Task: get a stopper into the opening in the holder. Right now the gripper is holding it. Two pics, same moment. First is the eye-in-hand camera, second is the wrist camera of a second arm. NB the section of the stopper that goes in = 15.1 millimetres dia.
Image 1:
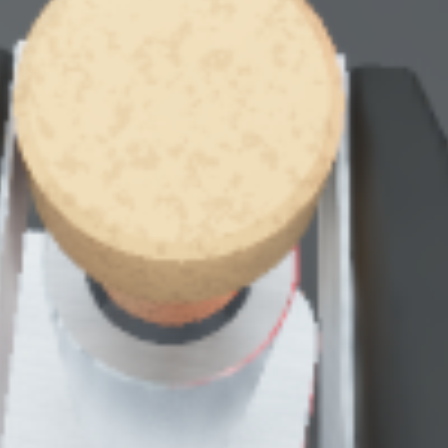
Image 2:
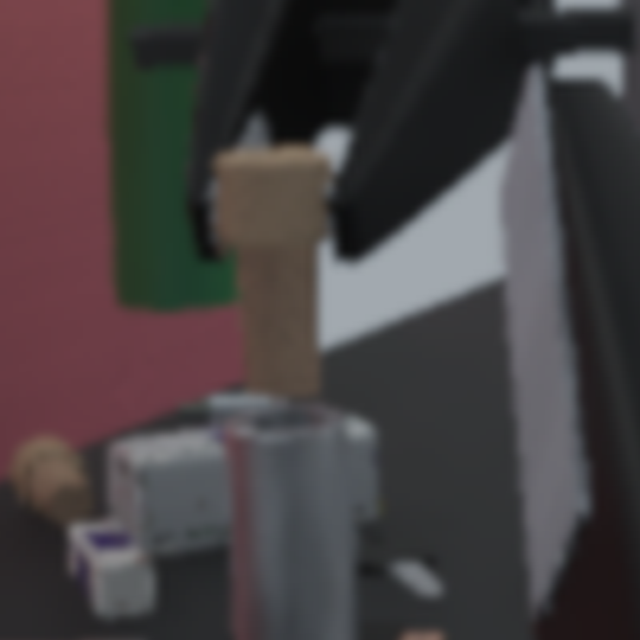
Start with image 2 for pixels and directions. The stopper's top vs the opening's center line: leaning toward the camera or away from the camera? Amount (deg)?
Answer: 0 degrees

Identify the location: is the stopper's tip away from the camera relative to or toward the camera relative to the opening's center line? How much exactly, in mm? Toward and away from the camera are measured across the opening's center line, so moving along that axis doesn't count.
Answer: 0 mm

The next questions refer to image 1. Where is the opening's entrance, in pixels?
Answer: (169, 259)

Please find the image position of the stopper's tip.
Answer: (171, 245)

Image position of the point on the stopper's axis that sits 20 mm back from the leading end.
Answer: (174, 186)

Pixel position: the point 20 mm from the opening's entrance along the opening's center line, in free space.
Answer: (174, 204)

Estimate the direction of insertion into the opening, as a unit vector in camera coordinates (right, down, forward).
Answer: [-0.02, 0.28, 0.96]

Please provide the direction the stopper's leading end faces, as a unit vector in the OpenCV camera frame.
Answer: [-0.01, 0.28, 0.96]

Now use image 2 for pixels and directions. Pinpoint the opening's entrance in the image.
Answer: (285, 419)

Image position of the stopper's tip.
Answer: (283, 390)

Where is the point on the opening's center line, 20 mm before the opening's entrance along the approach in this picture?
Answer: (280, 312)

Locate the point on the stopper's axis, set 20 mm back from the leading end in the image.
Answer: (279, 282)

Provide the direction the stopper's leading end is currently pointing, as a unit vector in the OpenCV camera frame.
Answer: [0.05, 1.00, 0.08]

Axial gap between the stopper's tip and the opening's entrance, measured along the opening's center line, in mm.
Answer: 6 mm

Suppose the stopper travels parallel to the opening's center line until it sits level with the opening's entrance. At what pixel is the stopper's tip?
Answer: (285, 419)

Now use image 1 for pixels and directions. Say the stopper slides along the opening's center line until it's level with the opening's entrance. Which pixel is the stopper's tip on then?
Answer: (170, 259)
